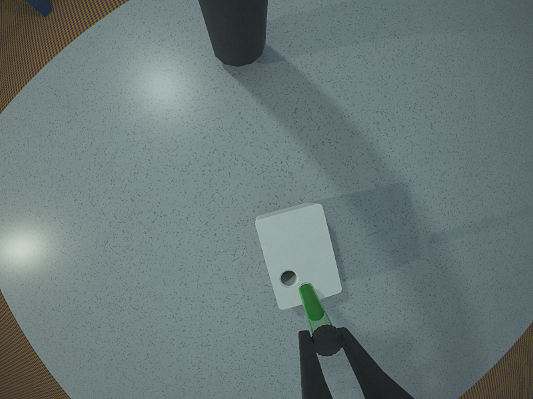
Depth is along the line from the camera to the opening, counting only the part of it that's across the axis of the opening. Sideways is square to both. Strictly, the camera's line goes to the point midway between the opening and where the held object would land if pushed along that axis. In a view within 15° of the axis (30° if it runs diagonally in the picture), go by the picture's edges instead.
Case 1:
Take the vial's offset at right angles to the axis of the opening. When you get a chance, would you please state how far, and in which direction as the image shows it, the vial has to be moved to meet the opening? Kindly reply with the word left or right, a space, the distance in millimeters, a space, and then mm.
left 10 mm
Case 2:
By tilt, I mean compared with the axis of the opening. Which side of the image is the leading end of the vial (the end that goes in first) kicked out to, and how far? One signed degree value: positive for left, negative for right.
-2°
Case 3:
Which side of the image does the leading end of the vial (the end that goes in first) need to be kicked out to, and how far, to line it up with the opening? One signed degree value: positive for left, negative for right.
2°
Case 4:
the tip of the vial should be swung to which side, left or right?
left
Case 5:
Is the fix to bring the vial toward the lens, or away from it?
Toward the lens, 7 mm.
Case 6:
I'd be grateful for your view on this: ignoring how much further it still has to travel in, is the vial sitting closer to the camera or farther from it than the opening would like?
farther
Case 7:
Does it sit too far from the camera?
Yes.
